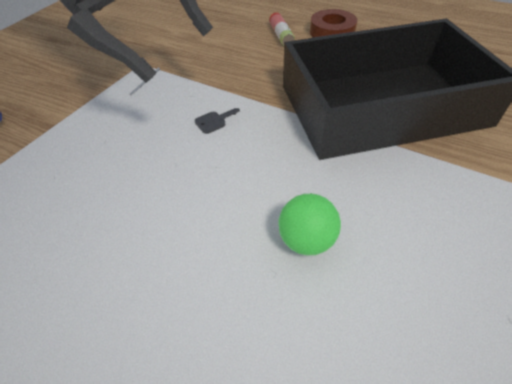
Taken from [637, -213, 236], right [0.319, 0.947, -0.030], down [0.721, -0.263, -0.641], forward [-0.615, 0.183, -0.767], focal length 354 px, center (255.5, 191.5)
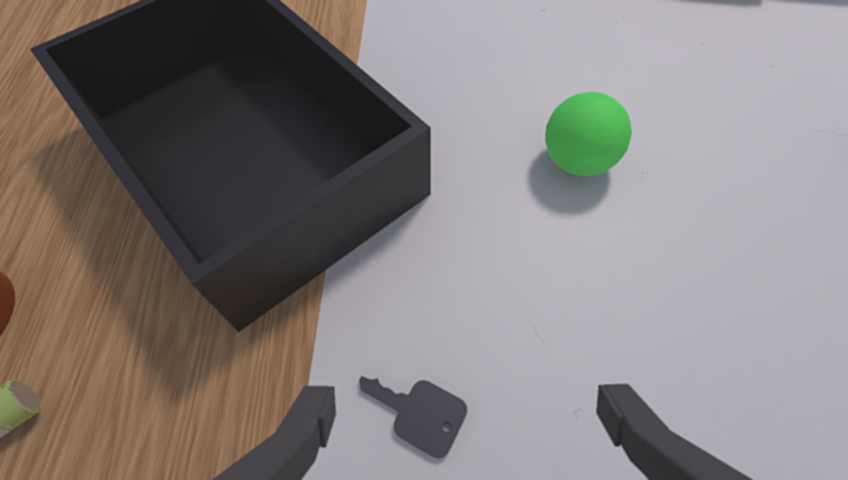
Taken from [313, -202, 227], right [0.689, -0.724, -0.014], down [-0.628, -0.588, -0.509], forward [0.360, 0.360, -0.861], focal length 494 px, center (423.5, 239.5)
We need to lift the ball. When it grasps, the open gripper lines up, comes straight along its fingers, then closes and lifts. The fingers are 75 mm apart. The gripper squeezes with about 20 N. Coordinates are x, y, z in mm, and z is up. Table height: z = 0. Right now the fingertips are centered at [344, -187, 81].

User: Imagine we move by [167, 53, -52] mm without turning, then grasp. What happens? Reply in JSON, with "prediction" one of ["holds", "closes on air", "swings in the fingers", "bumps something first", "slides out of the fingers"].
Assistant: {"prediction": "holds"}
